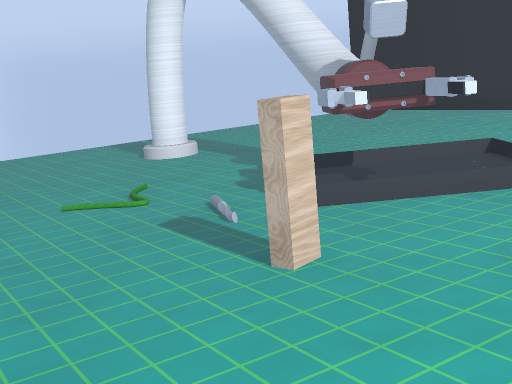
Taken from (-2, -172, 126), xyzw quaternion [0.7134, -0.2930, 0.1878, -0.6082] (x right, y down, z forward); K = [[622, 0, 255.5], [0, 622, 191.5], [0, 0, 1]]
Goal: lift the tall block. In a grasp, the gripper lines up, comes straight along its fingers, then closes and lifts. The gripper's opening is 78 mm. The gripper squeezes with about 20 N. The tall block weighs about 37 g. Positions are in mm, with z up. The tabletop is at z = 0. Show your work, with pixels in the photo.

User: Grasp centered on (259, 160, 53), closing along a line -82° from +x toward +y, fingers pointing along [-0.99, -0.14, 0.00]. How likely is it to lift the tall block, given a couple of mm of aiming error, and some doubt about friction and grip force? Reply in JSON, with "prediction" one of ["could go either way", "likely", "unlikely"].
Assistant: Open fingertips: (202, 178) and (285, 183)
Their height above the table: 53 mm
Way in: a finger hits the tall block at (314, 179).
Answer: {"prediction": "unlikely"}
